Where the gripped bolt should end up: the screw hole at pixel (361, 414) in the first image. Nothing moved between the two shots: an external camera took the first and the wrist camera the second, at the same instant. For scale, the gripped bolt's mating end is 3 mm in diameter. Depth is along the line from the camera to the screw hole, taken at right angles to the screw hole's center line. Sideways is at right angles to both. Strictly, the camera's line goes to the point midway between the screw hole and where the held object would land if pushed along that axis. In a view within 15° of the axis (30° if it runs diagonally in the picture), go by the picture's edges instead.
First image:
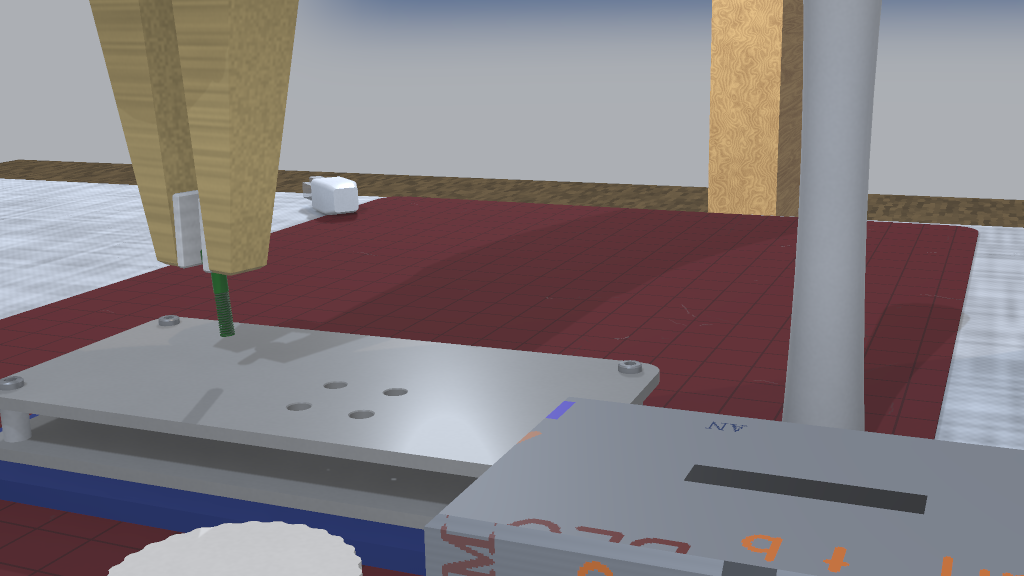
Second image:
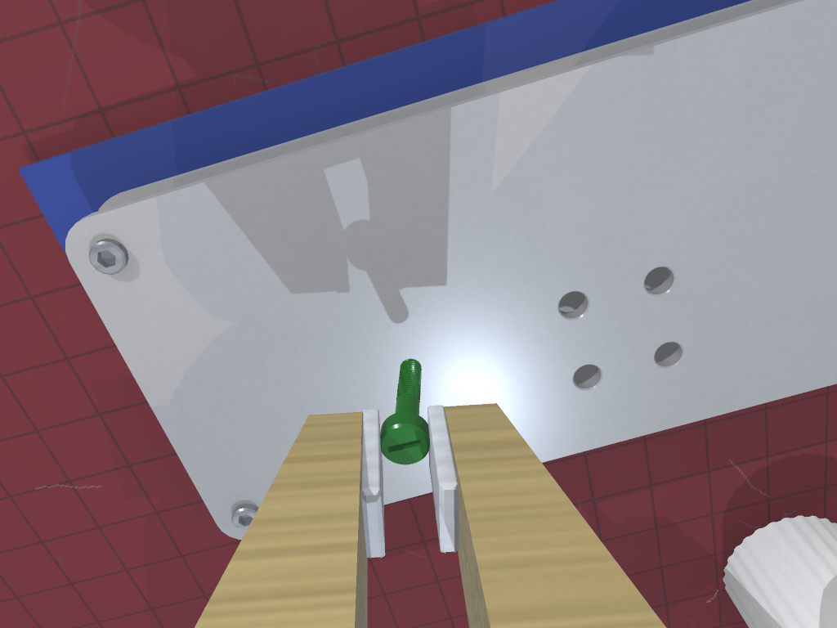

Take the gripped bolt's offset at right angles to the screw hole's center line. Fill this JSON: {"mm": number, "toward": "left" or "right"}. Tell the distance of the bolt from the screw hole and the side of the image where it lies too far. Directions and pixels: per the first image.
{"mm": 23.2, "toward": "left"}
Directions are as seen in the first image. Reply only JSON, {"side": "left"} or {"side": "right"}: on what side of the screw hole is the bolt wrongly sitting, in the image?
{"side": "left"}
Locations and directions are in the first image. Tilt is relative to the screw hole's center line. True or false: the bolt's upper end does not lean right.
true
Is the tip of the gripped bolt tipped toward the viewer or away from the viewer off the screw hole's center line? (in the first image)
toward
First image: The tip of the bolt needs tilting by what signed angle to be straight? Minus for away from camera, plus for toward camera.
-4°
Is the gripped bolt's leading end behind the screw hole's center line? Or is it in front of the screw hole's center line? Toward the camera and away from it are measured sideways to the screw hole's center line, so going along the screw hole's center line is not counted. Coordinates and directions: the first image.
behind
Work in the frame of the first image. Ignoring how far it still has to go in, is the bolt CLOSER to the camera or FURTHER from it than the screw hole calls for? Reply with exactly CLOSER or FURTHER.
FURTHER
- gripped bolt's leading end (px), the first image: (227, 335)
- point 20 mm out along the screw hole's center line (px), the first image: (355, 303)
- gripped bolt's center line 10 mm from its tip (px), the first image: (220, 285)
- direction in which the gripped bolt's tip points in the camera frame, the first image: [0.10, 0.98, 0.18]
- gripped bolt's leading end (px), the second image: (410, 367)
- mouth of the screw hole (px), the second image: (669, 355)
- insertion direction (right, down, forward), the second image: [-0.07, -0.43, 0.90]
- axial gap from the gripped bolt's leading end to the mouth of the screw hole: 7.1 mm
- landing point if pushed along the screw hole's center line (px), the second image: (408, 343)
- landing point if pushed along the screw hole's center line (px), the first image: (230, 369)
